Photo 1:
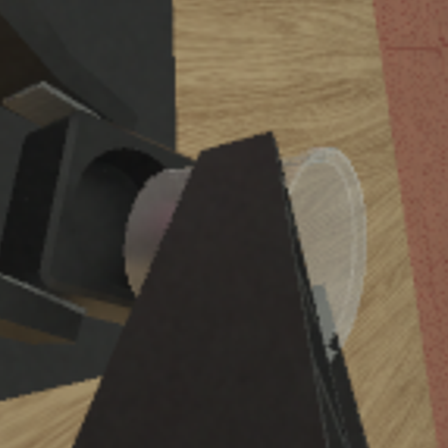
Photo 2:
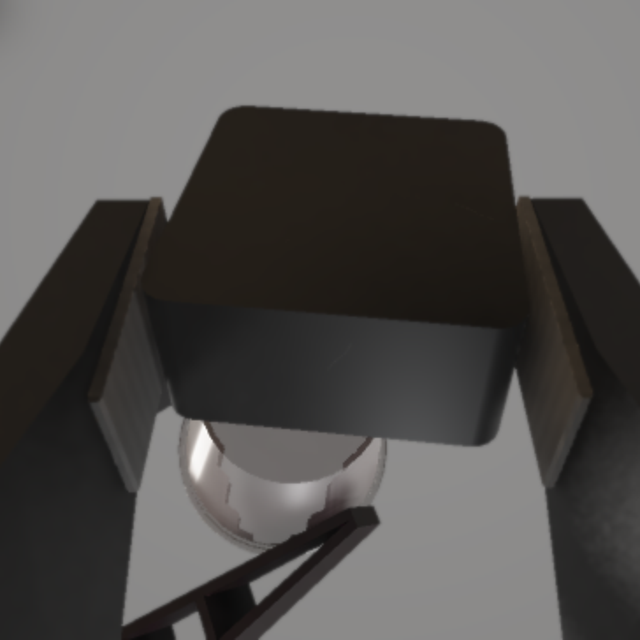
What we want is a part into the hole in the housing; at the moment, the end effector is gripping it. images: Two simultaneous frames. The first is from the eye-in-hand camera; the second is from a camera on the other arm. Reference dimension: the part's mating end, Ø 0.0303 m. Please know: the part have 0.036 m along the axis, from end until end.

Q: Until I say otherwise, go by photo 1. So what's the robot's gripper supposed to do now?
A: Tilt the part's tail end 14.8 deg toward the top of the picture and 11.9 deg to the near side, pivoting on its leading end. Shift the part 6.9 mm toward the top of the picture and 4.1 mm to the far side. Then guide it straight in.
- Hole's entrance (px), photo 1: (133, 217)
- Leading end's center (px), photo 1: (170, 240)
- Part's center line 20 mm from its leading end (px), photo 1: (252, 250)
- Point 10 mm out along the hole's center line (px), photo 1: (160, 210)
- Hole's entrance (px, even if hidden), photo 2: (345, 317)
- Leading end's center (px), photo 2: (294, 384)
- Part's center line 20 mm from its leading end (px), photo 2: (288, 420)
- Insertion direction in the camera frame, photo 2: [0.01, -0.78, -0.63]
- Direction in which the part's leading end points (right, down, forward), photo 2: [0.13, -0.55, -0.83]
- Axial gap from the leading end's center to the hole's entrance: 16.0 mm
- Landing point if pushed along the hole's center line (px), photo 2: (289, 316)
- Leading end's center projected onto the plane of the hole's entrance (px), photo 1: (125, 249)
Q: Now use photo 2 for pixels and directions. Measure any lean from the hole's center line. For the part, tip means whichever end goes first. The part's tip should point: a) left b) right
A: a
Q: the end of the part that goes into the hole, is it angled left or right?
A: right
